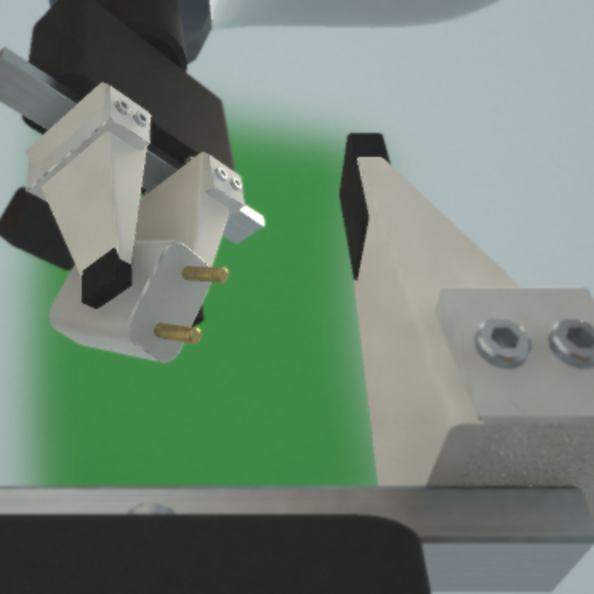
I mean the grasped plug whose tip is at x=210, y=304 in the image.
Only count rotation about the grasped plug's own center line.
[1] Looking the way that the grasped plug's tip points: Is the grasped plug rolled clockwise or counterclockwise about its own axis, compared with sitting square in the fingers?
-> Counterclockwise
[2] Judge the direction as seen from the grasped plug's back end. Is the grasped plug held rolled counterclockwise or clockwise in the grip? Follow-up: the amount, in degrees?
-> Counterclockwise, 9 degrees
